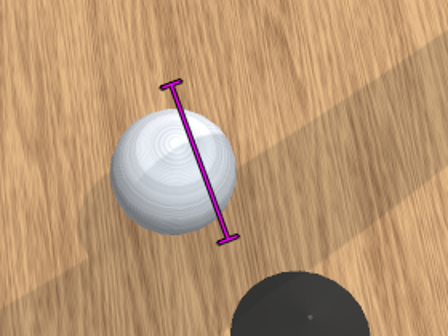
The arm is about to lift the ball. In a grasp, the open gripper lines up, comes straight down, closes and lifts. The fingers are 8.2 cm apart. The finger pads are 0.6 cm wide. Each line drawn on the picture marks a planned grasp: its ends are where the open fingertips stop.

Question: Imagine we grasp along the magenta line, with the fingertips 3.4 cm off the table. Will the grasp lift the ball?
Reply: Yes.
